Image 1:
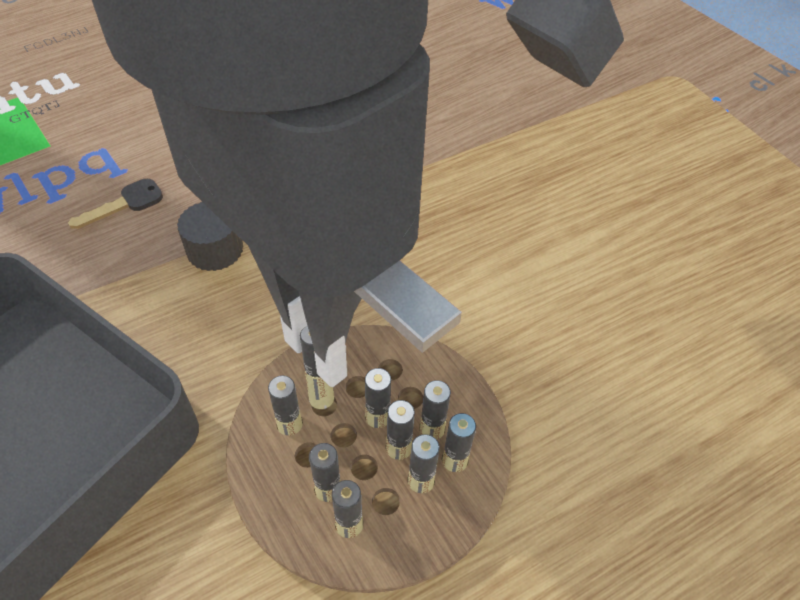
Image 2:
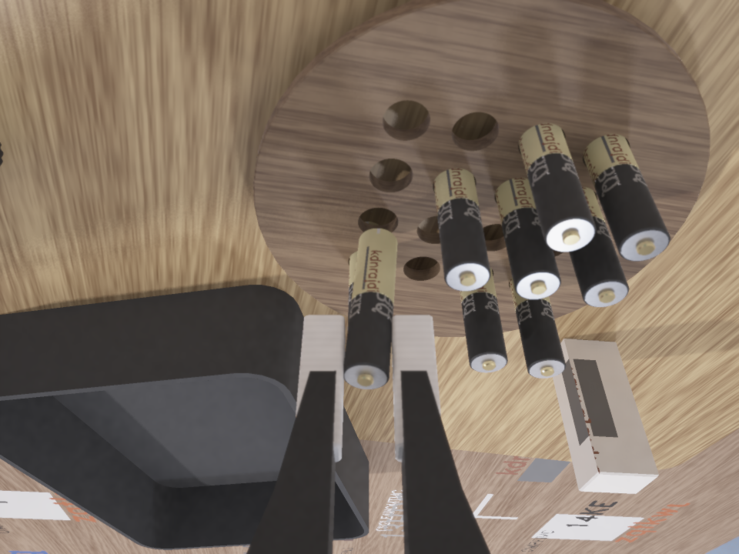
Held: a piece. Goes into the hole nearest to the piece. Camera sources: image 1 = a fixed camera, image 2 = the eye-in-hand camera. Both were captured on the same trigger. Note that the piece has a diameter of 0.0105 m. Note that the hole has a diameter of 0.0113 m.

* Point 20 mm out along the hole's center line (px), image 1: (321, 381)

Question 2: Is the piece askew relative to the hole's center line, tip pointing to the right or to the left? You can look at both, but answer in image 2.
Right
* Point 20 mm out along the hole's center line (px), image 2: (378, 277)
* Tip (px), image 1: (321, 399)

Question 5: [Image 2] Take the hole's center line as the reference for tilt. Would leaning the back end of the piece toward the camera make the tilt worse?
Yes

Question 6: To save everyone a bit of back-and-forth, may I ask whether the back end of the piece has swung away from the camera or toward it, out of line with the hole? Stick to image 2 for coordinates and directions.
Toward
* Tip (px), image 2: (378, 241)
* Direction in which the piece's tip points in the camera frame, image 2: [0.07, -0.73, 0.68]
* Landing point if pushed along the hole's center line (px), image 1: (322, 406)

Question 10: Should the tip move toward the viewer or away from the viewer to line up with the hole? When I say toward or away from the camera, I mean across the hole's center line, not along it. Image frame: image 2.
Toward

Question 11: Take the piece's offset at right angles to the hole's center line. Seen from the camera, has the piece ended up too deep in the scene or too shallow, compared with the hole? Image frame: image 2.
Too deep
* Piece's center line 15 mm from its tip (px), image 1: (319, 378)
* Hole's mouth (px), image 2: (378, 222)
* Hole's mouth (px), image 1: (324, 404)
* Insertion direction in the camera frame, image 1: [-0.03, 0.60, 0.80]
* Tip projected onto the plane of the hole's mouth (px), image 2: (378, 225)
